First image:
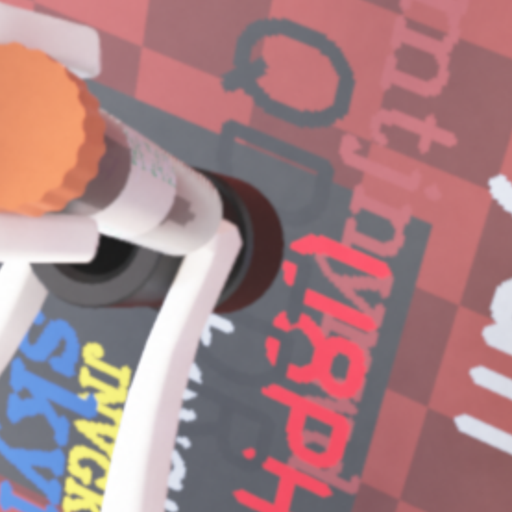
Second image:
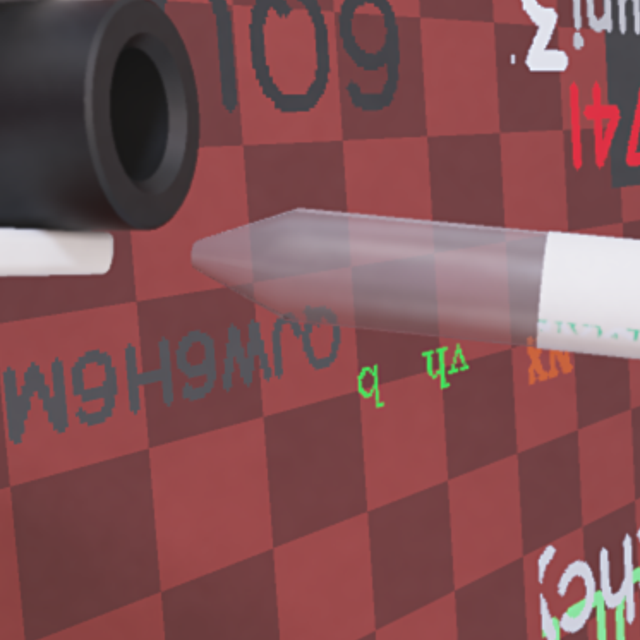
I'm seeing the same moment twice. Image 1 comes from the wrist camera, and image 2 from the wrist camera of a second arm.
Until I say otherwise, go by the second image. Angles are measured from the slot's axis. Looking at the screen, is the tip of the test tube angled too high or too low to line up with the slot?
Too high

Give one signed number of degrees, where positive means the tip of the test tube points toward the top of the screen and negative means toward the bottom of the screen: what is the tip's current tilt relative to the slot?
6

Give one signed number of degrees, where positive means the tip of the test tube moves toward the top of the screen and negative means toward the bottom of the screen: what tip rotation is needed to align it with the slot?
-6

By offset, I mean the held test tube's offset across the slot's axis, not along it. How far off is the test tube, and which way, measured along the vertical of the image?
13 mm toward the bottom

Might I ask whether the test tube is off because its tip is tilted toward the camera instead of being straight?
Yes

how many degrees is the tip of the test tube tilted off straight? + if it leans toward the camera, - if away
+6°

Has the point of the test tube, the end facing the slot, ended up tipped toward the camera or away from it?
Toward the camera

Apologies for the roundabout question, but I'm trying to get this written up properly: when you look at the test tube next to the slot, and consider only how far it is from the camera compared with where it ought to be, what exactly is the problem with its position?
It's too far from the camera

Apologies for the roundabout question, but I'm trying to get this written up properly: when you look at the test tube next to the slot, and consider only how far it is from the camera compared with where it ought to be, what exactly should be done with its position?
Move it closer to the camera

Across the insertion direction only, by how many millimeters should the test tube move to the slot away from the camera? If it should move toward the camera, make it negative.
-7 mm
